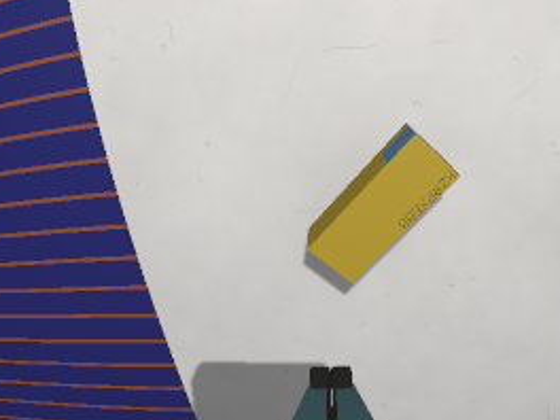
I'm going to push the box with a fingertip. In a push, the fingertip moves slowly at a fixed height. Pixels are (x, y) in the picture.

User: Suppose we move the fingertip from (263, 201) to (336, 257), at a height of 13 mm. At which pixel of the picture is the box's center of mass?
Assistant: (379, 203)

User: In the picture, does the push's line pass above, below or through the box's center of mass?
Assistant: Below it

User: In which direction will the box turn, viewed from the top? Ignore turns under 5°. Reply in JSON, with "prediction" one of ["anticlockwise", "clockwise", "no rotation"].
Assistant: {"prediction": "anticlockwise"}
